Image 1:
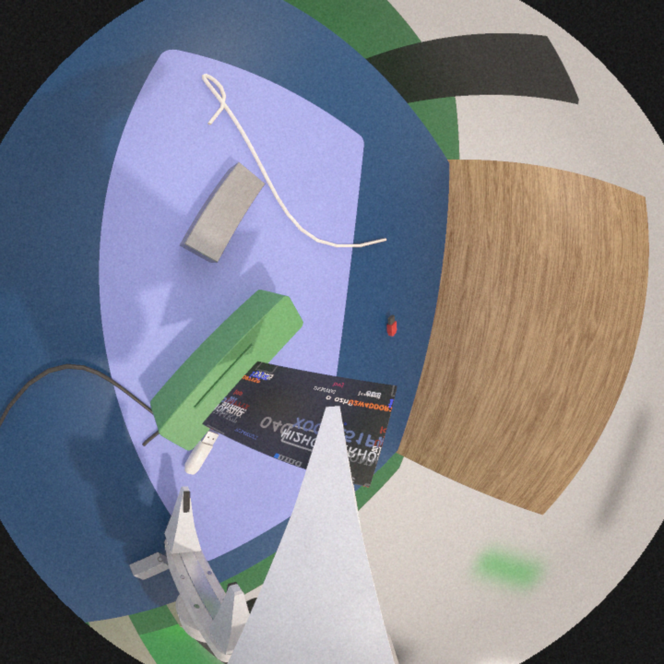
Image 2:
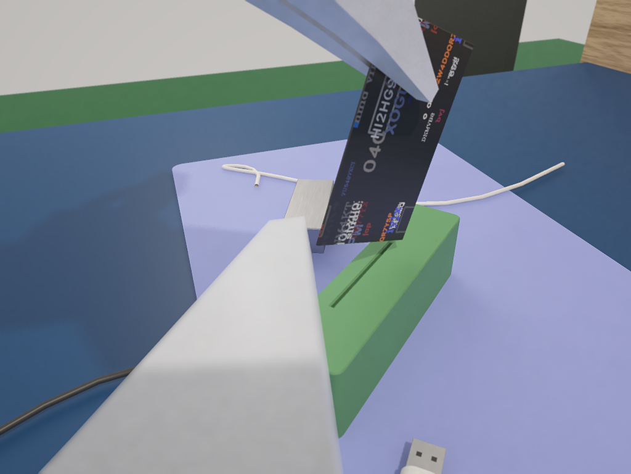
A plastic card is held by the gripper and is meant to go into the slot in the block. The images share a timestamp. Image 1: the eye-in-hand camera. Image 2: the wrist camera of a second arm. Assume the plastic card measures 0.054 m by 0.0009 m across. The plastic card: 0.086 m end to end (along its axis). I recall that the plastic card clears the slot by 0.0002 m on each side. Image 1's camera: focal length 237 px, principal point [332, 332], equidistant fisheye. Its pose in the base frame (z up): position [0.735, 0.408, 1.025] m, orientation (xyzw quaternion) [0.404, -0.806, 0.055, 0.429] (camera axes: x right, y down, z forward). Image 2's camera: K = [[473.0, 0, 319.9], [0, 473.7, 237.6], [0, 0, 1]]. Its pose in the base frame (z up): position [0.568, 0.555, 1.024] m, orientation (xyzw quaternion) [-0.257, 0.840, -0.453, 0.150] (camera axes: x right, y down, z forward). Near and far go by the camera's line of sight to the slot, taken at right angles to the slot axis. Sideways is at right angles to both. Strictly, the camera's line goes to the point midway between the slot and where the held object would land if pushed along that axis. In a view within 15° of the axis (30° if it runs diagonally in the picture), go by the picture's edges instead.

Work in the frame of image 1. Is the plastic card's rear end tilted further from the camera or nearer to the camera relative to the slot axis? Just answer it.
Further
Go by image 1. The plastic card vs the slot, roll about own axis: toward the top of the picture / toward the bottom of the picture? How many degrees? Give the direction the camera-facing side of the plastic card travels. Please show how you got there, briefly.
Across its tip, its midline runs from [203, 422] to [256, 362]
Matched to the slot, that would run from [211, 429] to [251, 354]
So it's rolled about 17° toward the top of the picture
=> 17 degrees up
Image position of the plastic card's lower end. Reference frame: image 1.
[231, 390]
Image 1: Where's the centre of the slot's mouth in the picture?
[222, 376]
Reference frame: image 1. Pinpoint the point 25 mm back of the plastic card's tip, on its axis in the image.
[266, 401]
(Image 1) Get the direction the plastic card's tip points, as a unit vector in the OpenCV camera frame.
[-0.93, -0.10, 0.36]
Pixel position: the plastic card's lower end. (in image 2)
[363, 242]
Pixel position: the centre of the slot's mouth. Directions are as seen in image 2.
[364, 270]
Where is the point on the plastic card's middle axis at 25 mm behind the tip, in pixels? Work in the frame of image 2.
[382, 186]
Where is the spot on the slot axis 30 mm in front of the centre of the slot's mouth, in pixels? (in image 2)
[366, 211]
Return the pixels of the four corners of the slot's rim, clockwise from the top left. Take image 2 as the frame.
[389, 242], [392, 243], [334, 305], [331, 304]
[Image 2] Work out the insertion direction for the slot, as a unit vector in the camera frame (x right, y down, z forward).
[0.02, 0.84, 0.54]
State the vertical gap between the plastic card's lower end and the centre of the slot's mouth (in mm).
16.1
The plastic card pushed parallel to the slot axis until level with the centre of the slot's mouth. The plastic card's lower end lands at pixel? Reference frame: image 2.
[362, 273]
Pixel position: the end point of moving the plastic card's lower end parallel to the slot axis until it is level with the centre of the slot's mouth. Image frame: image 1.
[220, 378]
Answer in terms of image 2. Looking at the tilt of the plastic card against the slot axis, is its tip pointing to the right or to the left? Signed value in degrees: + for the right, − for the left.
-16
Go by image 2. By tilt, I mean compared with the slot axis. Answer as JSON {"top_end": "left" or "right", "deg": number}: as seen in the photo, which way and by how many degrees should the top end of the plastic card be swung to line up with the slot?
{"top_end": "left", "deg": 16}
